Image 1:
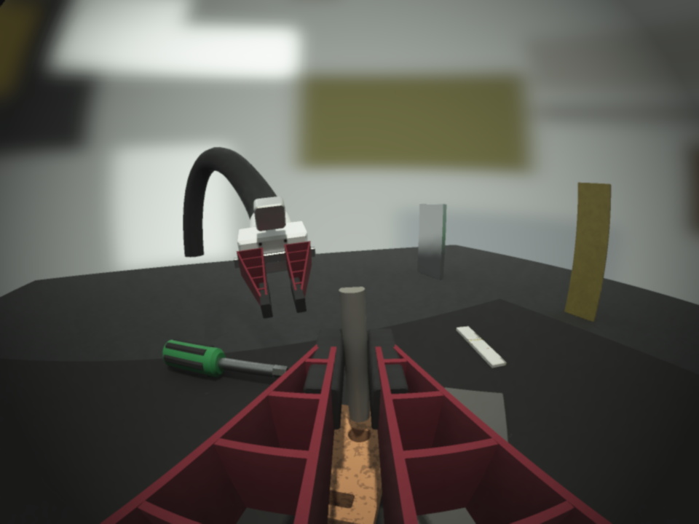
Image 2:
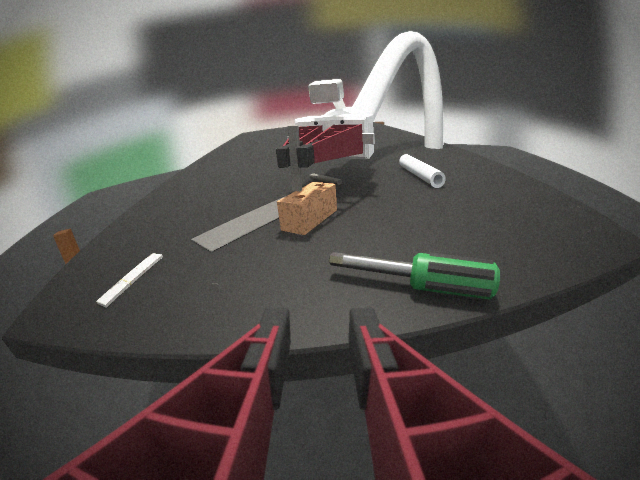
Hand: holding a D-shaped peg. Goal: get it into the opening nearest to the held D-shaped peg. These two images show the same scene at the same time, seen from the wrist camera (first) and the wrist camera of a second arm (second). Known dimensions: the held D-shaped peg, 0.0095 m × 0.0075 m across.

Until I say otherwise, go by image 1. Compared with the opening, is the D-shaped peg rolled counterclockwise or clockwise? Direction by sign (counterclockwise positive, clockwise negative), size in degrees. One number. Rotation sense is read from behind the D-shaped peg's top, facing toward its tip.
+12
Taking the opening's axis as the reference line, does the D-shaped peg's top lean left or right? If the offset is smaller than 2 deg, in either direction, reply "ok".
Left
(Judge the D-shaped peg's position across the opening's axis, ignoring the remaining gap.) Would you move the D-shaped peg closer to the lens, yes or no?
Yes
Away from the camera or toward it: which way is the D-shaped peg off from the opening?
away
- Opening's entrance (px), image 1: (359, 433)
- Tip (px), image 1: (359, 415)
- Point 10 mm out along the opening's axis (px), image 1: (359, 418)
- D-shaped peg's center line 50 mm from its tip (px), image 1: (353, 316)
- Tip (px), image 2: (297, 190)
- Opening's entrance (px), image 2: (300, 196)
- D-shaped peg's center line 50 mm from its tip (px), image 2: (293, 137)
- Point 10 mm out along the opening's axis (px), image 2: (299, 186)
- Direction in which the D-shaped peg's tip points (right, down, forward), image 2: [0.03, 0.86, 0.51]
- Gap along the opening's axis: 7.8 mm
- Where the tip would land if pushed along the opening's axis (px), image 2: (298, 197)
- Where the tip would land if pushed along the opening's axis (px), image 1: (359, 426)
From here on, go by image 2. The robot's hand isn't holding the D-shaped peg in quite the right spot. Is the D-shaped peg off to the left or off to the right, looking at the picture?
It's off to the left.
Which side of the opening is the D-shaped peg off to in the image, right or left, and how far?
Left, 2.1 mm
